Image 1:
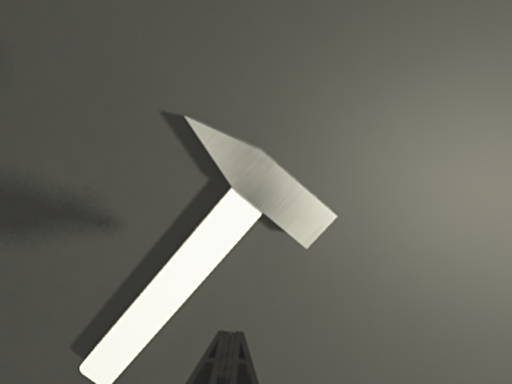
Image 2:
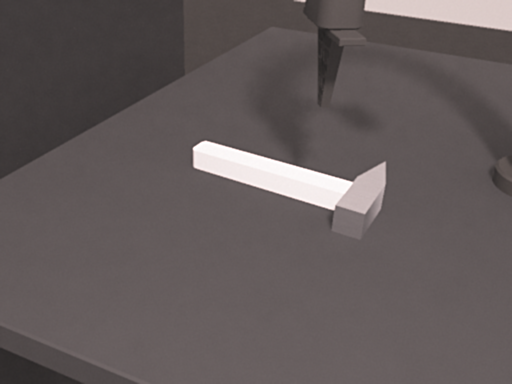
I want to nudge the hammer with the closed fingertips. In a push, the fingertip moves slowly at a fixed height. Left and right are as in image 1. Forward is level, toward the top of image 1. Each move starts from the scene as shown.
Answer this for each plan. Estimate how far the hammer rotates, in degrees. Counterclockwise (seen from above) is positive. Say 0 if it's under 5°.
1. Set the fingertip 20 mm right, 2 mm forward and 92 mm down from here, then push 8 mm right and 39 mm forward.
18
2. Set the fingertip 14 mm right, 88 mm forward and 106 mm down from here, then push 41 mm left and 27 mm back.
28
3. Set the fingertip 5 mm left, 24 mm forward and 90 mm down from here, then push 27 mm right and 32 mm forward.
0
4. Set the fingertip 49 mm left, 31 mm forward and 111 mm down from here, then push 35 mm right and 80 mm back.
36
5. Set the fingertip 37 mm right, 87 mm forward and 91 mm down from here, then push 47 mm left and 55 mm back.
37
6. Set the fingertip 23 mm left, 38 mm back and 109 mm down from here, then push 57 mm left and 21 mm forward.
-23
